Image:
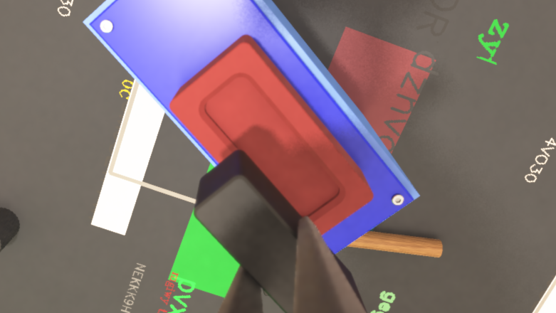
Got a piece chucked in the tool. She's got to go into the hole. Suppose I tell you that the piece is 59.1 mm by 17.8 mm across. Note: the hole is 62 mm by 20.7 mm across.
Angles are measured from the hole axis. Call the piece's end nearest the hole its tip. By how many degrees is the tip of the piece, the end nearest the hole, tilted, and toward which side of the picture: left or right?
2.6° to the left
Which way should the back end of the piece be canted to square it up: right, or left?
It should be canted left.
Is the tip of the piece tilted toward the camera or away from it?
away
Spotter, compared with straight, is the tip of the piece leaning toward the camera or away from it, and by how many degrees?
Away from the camera, 2.3°
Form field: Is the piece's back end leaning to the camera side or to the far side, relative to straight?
The back end leans 2.3° to the camera side.
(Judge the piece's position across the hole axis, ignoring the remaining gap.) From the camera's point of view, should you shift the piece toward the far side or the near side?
The near side
